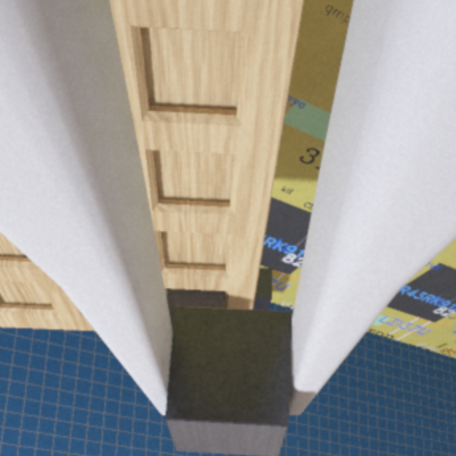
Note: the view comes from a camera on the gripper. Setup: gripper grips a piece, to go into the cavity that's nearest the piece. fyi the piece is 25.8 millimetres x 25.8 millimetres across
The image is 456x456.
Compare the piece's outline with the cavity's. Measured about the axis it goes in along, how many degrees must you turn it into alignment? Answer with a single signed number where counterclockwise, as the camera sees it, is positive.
-3 degrees

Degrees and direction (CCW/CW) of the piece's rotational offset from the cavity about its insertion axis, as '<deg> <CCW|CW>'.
3 CCW

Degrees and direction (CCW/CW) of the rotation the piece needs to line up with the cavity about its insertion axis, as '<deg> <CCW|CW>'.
3 CW

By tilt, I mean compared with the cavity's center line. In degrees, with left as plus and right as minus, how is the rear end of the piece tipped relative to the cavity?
+2°

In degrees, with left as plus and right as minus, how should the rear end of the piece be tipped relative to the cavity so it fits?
-2°

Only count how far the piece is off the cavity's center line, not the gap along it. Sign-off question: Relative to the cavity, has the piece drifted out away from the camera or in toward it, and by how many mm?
In toward the camera, 2 mm

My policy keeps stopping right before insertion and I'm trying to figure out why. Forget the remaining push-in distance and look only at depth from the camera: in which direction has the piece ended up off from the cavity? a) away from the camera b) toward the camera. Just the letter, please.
b

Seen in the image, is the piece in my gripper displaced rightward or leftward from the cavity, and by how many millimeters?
Rightward, 13 mm
